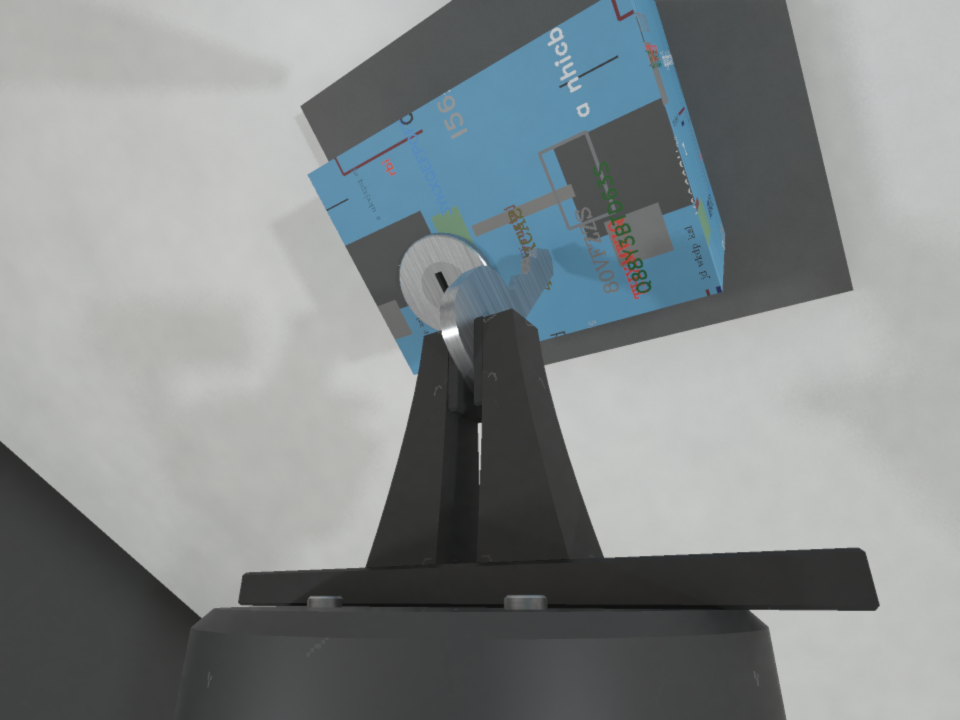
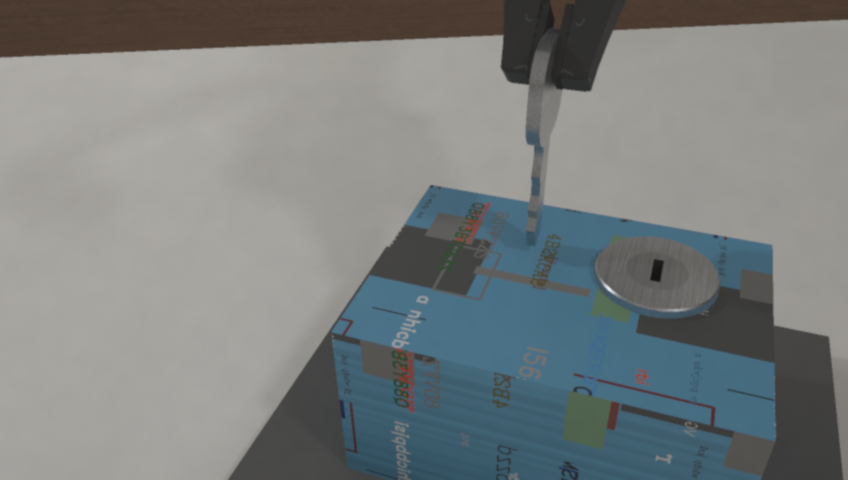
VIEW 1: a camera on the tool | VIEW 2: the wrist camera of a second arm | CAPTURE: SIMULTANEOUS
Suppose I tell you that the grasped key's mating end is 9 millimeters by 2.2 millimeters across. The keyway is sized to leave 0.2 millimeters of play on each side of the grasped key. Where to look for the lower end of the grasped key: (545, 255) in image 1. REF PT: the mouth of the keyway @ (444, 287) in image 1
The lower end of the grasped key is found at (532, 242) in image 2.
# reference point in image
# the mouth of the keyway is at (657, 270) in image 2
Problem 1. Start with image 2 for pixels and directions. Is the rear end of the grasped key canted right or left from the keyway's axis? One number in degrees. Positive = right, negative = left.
0

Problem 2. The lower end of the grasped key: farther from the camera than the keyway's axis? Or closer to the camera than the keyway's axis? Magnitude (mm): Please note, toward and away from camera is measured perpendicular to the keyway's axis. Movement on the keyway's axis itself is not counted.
Farther, 4.0 mm

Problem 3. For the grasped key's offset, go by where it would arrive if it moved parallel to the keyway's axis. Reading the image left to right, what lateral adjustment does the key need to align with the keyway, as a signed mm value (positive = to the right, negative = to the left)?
+31.8 mm

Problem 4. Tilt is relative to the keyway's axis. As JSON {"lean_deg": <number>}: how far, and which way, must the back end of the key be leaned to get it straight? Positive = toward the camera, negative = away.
{"lean_deg": 3}

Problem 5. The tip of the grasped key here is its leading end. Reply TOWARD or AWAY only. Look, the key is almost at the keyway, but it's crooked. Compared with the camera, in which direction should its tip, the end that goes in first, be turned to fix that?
AWAY
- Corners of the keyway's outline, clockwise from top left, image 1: (434, 273), (441, 270), (455, 300), (448, 302)
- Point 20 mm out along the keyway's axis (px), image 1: (411, 314)
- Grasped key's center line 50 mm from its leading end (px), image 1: (476, 353)
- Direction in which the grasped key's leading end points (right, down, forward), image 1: [0.35, -0.51, 0.78]
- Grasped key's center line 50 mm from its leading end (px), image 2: (549, 57)
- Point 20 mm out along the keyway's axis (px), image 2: (670, 203)
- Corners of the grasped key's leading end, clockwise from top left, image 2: (529, 239), (537, 241), (535, 246), (526, 244)
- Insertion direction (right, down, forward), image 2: [0.02, 0.81, 0.58]
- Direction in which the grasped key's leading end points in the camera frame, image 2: [0.00, 0.84, 0.54]
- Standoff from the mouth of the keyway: 0.2 mm
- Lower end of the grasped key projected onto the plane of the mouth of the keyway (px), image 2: (531, 243)
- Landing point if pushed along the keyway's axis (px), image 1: (546, 254)

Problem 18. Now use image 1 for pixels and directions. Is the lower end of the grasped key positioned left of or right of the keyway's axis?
Right

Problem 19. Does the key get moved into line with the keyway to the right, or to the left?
left
